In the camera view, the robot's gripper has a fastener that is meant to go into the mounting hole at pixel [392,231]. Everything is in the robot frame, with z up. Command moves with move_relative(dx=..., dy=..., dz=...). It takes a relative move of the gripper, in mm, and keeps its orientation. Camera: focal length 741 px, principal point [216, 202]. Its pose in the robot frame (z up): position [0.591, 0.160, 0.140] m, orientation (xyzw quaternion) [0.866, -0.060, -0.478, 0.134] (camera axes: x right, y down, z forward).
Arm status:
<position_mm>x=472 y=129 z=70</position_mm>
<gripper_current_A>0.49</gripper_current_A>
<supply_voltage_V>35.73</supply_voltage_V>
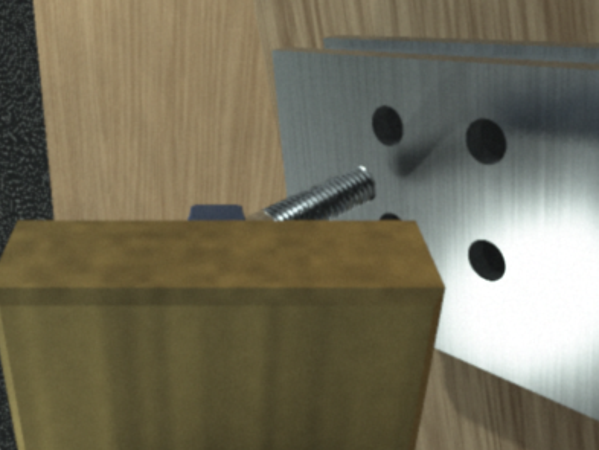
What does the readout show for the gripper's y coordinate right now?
129
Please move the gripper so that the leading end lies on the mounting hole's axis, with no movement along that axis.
move_relative(dx=-1, dy=-13, dz=0)
